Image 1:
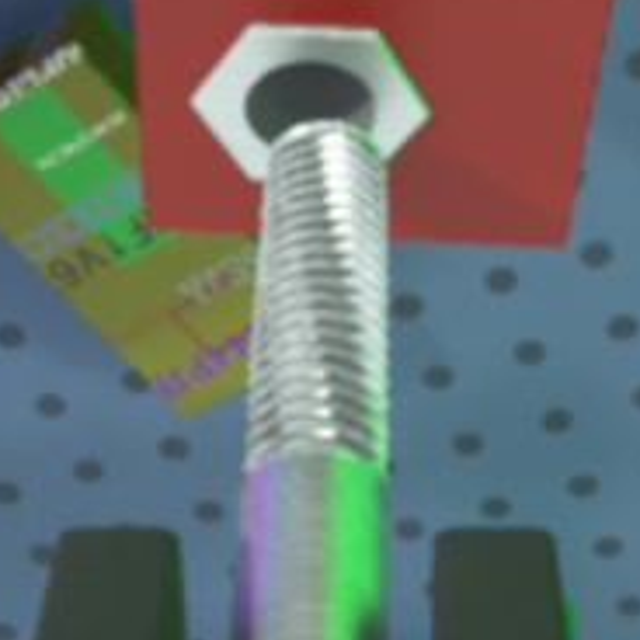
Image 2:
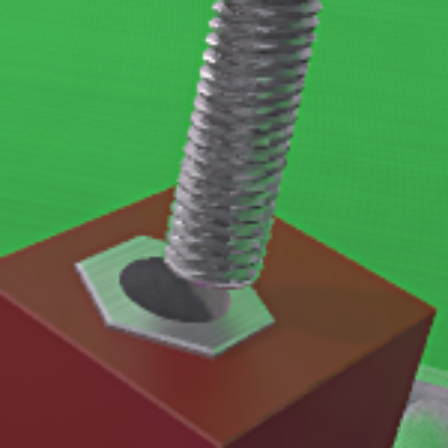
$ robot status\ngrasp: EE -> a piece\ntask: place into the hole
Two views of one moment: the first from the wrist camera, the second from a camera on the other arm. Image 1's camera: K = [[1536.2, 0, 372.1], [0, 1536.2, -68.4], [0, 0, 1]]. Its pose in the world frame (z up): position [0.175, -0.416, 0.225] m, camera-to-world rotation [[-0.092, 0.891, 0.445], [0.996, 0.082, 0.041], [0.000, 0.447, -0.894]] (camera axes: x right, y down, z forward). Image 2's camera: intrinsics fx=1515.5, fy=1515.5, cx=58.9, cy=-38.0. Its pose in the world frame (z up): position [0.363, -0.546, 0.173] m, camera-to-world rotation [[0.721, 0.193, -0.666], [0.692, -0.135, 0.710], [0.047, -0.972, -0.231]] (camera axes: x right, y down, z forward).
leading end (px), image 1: [326, 162]
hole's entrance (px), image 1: [310, 110]
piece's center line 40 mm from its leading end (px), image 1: [313, 516]
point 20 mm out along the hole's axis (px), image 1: [300, 264]
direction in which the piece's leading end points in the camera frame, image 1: [0.00, -0.57, 0.82]
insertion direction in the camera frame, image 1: [0.01, -0.60, 0.80]
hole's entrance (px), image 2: [175, 289]
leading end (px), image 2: [210, 265]
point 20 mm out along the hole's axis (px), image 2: [212, 140]
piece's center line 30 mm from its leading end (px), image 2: [262, 29]
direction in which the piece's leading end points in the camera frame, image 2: [-0.16, 0.94, 0.31]
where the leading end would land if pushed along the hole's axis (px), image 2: [202, 296]
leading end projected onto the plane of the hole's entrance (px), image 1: [327, 131]
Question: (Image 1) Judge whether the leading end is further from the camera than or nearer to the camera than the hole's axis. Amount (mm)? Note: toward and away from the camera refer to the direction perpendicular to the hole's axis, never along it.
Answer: further, 3 mm
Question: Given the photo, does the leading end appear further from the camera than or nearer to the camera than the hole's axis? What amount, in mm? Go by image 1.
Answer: further, 3 mm
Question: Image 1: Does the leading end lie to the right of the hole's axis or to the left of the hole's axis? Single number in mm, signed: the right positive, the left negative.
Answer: 2
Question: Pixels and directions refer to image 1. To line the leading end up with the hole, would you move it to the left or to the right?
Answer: left
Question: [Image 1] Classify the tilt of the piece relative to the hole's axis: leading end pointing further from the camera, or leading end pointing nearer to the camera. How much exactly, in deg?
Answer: further, 2 deg
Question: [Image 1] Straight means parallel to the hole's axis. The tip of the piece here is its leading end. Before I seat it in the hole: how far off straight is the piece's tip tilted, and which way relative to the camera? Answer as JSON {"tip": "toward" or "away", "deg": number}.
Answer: {"tip": "away", "deg": 2}
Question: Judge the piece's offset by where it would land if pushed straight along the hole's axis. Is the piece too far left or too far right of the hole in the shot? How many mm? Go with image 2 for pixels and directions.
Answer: Right, 3 mm
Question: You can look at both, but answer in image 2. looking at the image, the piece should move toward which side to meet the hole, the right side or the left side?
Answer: the left side
